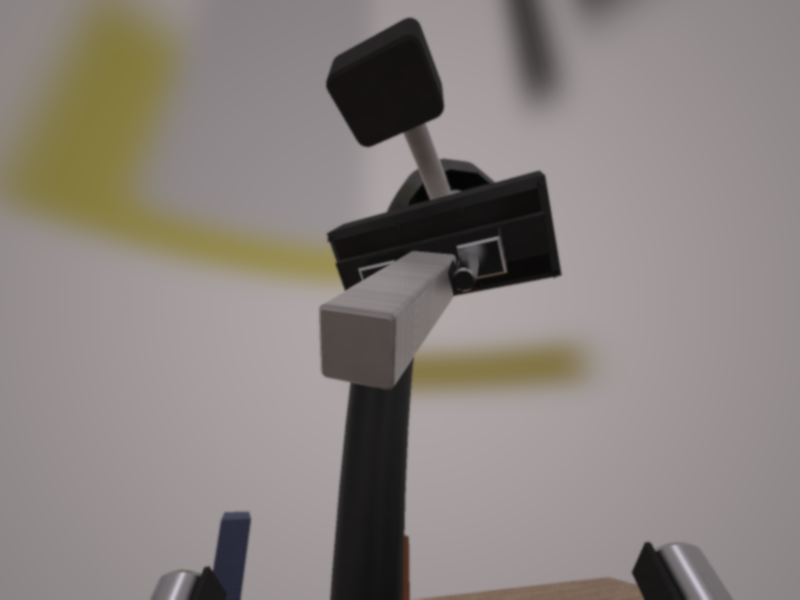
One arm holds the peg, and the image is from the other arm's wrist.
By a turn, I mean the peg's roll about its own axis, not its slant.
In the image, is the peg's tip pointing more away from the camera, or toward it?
Toward
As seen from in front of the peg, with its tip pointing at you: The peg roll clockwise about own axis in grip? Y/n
Yes
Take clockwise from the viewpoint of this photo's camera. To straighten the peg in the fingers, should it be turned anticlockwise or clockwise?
Anticlockwise
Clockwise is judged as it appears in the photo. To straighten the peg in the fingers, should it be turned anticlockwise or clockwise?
Anticlockwise
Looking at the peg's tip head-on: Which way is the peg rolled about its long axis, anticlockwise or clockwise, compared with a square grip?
Clockwise
